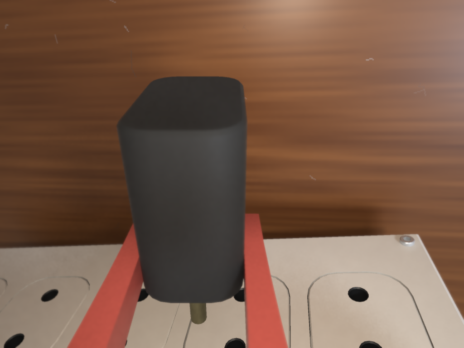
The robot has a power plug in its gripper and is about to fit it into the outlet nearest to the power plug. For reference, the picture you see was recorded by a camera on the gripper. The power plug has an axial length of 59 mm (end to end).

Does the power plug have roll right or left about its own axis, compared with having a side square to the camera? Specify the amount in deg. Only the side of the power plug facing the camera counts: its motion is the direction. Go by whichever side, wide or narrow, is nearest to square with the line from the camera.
7.1° left
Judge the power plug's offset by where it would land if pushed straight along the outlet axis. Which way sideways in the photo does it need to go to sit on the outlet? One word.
right
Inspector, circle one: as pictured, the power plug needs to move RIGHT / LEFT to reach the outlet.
Right
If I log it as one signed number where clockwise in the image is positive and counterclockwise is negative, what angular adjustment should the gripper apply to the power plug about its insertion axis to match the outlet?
7.9°
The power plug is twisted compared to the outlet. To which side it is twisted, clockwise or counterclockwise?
Counterclockwise
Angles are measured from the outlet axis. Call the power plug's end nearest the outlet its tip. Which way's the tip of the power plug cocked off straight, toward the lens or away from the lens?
Away
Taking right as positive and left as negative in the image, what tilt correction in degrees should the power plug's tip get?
8.2°
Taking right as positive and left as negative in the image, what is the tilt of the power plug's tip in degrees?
-8.2°
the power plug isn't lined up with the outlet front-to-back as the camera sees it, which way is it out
back, away from the camera
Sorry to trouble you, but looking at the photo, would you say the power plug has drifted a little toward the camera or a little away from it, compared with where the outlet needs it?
away
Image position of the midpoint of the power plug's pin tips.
[201, 291]
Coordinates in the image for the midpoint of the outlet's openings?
[239, 318]
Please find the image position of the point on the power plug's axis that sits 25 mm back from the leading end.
[197, 223]
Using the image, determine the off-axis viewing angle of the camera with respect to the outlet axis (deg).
40.6
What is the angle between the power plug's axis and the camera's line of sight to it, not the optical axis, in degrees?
42.4
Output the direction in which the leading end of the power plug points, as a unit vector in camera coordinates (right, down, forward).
[0.00, 0.87, 0.49]
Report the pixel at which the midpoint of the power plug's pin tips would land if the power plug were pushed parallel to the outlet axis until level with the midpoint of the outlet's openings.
[208, 316]
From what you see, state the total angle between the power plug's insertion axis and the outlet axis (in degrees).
9.0
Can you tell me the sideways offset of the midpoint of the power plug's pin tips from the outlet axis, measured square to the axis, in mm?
10
